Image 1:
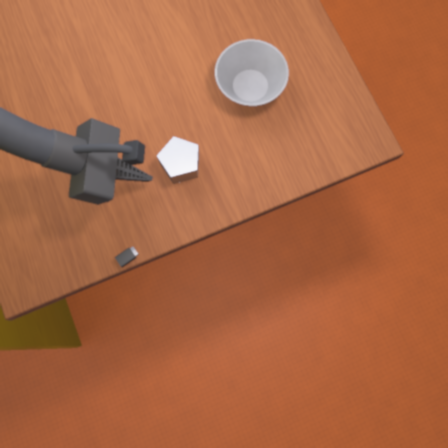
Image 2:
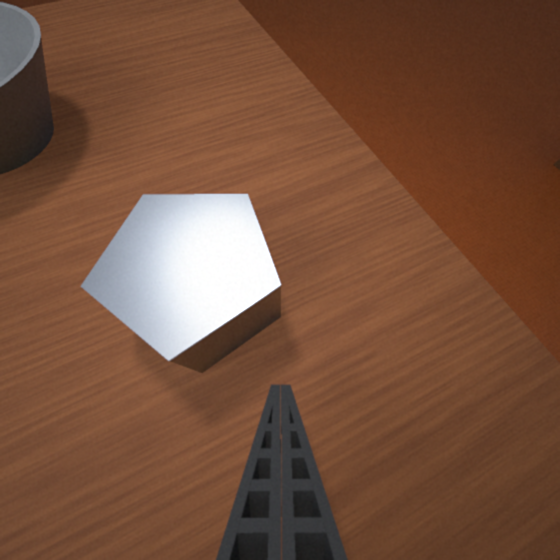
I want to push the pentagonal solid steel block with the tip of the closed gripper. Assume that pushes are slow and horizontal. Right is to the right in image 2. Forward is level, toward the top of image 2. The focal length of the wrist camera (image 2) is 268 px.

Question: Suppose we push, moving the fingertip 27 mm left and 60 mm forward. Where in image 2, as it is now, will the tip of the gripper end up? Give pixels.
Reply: (226, 267)

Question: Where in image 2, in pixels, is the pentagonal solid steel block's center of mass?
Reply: (199, 279)

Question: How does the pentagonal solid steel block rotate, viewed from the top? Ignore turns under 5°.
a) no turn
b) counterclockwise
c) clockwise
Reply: b
